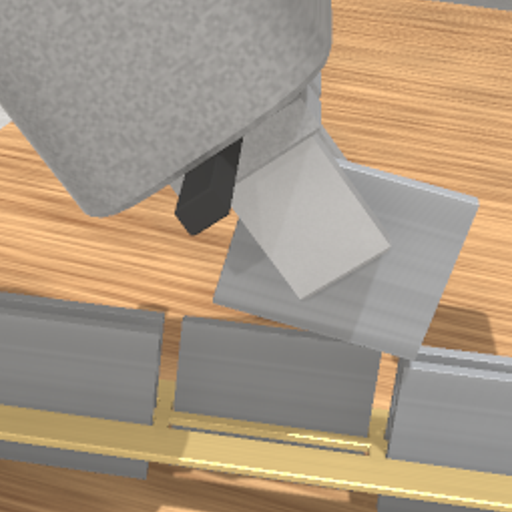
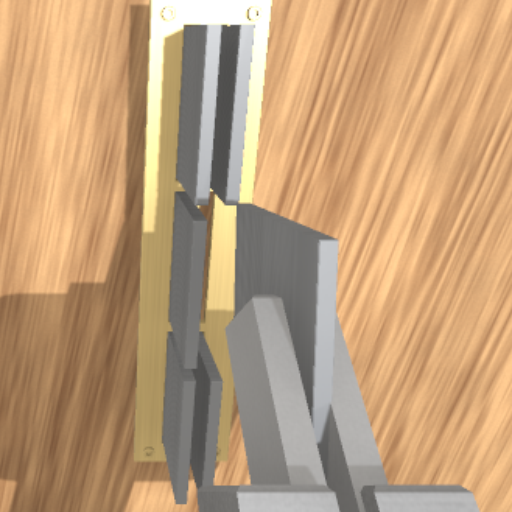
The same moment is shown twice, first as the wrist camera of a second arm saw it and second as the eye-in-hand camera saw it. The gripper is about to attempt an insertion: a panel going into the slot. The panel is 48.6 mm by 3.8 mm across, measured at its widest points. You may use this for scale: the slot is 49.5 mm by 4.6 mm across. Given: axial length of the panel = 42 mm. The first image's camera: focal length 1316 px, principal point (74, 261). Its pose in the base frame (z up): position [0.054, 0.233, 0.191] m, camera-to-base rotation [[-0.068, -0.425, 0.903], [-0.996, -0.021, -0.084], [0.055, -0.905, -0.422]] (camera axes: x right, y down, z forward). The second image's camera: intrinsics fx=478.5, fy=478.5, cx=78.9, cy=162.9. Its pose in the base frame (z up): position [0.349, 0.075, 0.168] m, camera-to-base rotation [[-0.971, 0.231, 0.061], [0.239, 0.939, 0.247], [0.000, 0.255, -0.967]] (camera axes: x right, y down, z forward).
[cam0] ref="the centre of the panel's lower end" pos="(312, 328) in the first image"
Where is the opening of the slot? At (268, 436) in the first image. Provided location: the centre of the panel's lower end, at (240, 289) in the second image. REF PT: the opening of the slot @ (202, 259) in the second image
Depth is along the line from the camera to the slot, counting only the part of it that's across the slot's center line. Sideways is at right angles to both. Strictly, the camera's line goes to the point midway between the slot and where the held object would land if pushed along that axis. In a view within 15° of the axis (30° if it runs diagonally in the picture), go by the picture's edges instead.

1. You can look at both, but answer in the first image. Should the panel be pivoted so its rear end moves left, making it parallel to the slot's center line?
Yes

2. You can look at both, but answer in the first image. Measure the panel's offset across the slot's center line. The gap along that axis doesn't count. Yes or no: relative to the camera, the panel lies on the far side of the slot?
No

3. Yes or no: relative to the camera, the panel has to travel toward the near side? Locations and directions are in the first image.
No

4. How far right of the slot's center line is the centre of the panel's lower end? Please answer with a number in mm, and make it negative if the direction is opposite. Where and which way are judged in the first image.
6.8

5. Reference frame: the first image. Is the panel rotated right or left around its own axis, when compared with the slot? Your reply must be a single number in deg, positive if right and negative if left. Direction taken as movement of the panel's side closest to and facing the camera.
0

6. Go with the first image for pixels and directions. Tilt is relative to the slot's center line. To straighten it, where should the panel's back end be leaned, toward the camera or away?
It should be leaned away from the camera.

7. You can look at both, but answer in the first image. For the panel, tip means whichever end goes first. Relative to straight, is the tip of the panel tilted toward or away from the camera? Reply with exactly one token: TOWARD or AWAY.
AWAY
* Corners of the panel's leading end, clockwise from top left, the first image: (213, 295), (413, 353), (414, 361), (212, 303)
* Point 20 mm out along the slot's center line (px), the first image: (278, 365)
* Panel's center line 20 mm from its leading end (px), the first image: (339, 255)
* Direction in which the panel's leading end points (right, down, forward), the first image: [-0.22, 0.85, 0.48]
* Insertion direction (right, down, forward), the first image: [-0.05, 0.90, 0.42]
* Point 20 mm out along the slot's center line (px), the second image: (219, 289)
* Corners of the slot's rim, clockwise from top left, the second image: (200, 191), (214, 191), (204, 323), (191, 323)
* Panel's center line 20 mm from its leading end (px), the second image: (273, 319)
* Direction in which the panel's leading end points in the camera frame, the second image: [-0.04, -0.08, 1.00]
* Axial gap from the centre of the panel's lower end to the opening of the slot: 32.2 mm
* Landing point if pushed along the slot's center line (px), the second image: (210, 241)
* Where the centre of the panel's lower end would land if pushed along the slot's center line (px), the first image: (295, 444)
